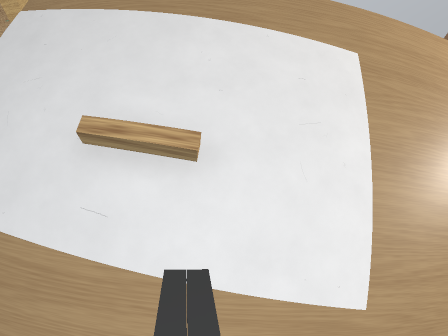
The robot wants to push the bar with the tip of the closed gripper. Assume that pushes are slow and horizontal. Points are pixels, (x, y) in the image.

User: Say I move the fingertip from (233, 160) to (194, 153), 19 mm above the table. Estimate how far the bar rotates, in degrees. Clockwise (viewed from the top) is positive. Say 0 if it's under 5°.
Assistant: 0
